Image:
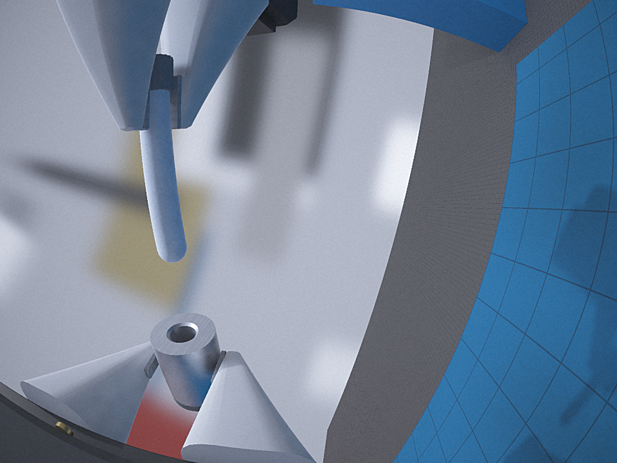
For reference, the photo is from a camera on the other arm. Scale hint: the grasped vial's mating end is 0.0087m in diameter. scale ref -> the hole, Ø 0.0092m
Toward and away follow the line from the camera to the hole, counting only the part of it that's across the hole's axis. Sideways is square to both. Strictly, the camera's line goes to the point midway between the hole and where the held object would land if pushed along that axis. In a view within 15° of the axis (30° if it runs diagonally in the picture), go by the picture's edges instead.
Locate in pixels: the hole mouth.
(182, 332)
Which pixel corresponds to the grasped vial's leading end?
(175, 261)
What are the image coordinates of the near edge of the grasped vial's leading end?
(175, 263)
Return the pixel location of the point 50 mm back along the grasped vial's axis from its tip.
(153, 80)
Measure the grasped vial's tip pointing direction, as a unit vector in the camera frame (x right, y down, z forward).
[0.05, 0.95, 0.30]
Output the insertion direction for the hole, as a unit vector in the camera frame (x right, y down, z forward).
[-0.01, 0.95, 0.32]
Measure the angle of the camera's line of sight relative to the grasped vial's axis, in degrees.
70°
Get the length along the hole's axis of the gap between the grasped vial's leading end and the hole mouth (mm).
25.5 mm
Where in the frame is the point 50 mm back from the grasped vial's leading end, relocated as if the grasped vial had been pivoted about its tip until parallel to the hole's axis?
(161, 77)
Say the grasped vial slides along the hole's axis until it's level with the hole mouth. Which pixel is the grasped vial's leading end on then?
(190, 333)
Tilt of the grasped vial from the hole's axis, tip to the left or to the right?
Right
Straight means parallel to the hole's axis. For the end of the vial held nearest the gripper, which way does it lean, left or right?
left
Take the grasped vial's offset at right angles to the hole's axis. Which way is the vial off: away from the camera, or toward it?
toward
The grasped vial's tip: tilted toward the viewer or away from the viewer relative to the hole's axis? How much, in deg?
Toward, 3°
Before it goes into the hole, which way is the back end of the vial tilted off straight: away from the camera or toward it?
The back end is tilted 3° away from the camera.
